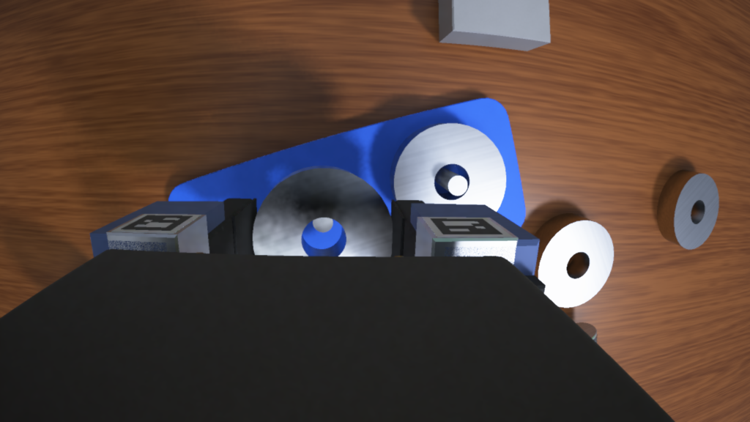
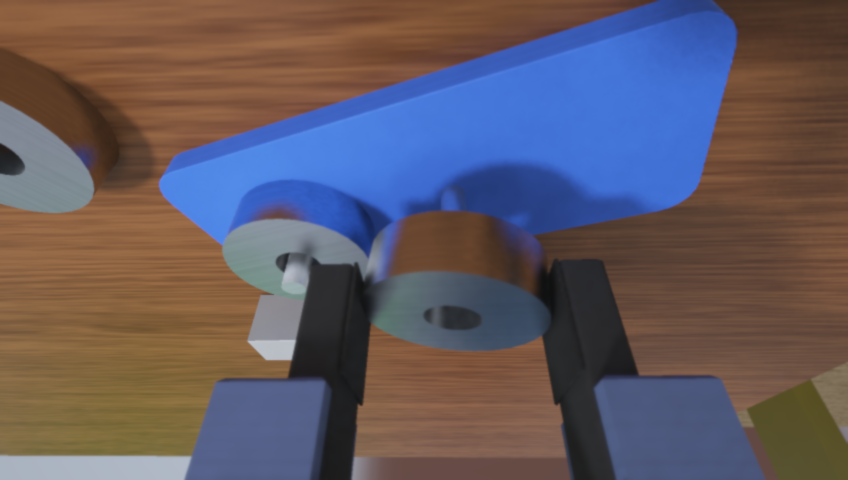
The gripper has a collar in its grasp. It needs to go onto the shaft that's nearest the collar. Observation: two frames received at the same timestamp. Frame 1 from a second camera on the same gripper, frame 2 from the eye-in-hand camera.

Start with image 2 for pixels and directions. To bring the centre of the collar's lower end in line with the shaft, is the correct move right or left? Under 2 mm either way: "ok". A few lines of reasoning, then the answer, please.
Leading end at (457, 263), shaft at (455, 257)
Gap along the axis ≈ 3.0 mm
Pushed straight on, it lands at (456, 254)
Its miss has a component of 1.2 px right
Scale that way ≈ 3.67 px/mm
Offset = 1.2 / 3.67 = 0.3 mm
Answer: ok
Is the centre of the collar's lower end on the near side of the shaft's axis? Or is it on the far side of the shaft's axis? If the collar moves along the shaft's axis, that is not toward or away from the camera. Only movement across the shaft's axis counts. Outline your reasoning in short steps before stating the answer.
Image 2: leading end at (457, 263), shaft at (455, 257)
Image 1: leading end at (321, 229), shaft at (322, 222)
Let g be the gap along the axis, d the offset away from image 2's camera, and s the offset to the right in image 2
s ≈ 0.3 mm
In image 2 it looks 1.5 mm out along the axis: 0.82 g + 0.57 d = 1.5
In image 1 it looks 2.5 mm out along the axis: 0.26 g - 0.92 d + 0.28 s = 2.5
Solving: g = 3.1 mm, d = -1.8 mm
Answer: near side
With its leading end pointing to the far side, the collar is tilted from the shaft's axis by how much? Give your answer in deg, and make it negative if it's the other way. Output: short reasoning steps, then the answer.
Leading end at (457, 263)
10 mm back along its center line: (454, 297)
If it were straight, that would be at (459, 296)
The difference has a component of 1.1 px to the far side
At about 1.96 px/mm, that's 1.1 / 1.96 = 0.6 mm
Its rear end leans asin(0.6 / 10) = 3° that way, so its leading end points to the near side
Answer: -3
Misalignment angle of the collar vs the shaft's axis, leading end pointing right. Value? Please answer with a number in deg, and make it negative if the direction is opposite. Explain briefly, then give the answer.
Leading end at (457, 263)
10 mm back along its center line: (454, 297)
If it were straight, that would be at (459, 296)
The difference has a component of 4.6 px left
At about 3.97 px/mm, that's 4.6 / 3.97 = 1.2 mm
Its rear end leans asin(1.2 / 10) = 7° that way, so its leading end points right
Answer: 7
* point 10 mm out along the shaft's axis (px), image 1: (321, 230)
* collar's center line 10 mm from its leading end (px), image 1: (323, 235)
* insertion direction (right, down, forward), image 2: [0.01, -0.79, 0.61]
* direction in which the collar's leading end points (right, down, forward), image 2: [0.12, -0.82, 0.55]
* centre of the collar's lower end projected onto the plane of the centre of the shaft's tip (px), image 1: (322, 227)
